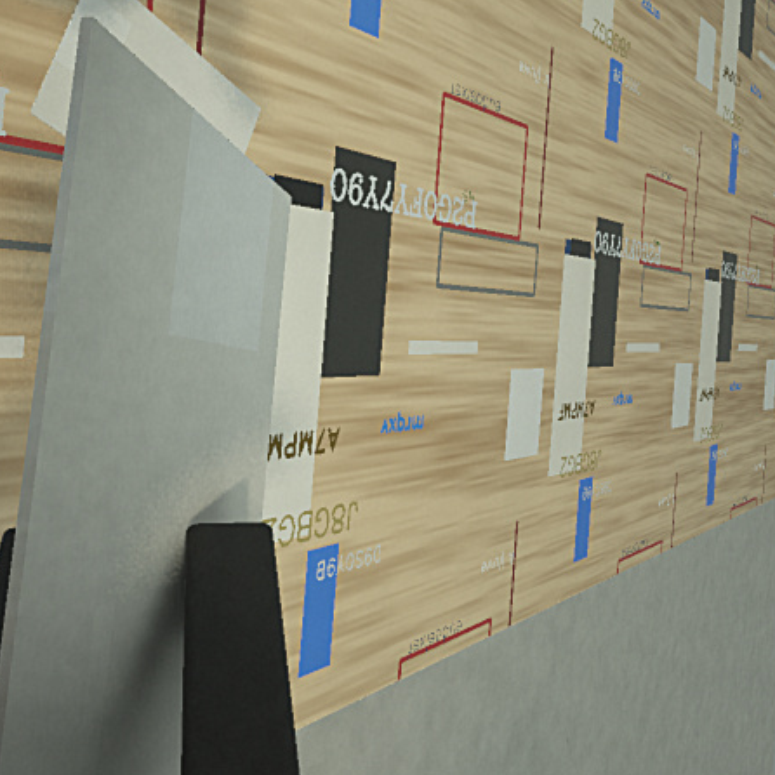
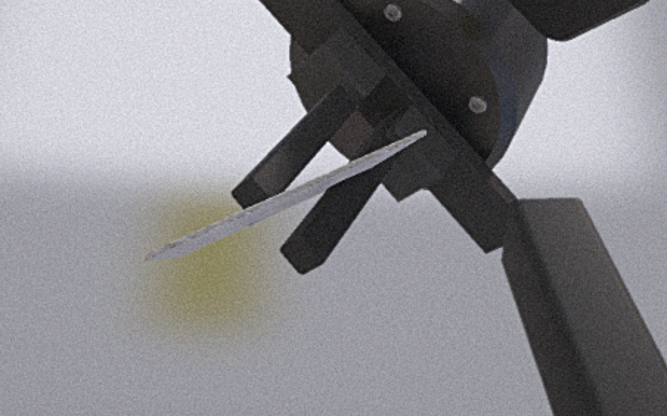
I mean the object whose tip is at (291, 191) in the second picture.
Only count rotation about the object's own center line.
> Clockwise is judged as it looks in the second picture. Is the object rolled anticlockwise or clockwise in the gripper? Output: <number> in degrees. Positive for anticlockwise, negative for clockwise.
-20

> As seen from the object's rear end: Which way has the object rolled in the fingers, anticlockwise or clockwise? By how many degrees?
anticlockwise, 20°

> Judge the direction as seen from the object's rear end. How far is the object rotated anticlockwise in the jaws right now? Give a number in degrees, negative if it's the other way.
20
